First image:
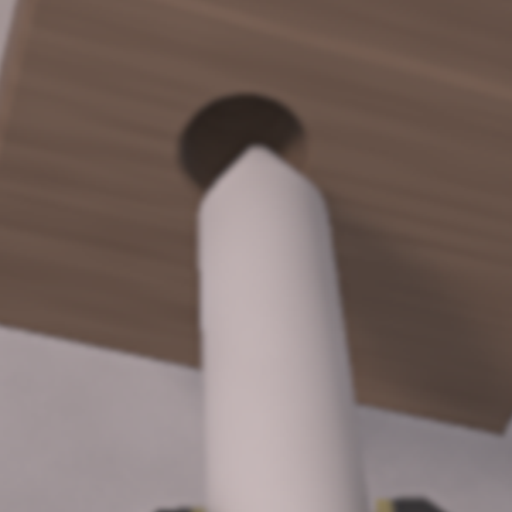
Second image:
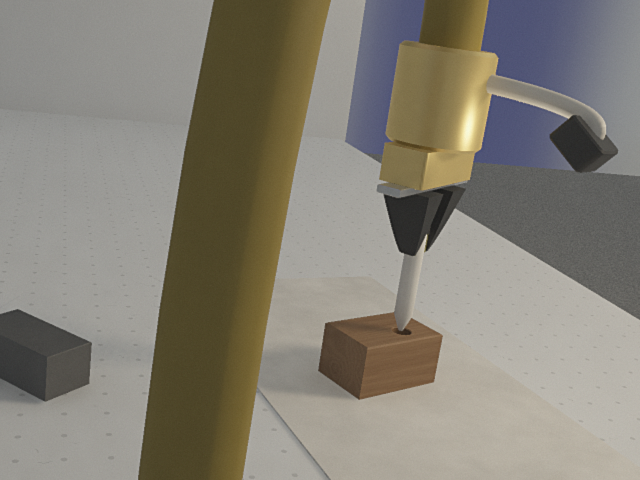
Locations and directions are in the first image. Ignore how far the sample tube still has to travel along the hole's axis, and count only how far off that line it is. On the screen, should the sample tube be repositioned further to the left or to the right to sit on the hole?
It should be repositioned further to the left.
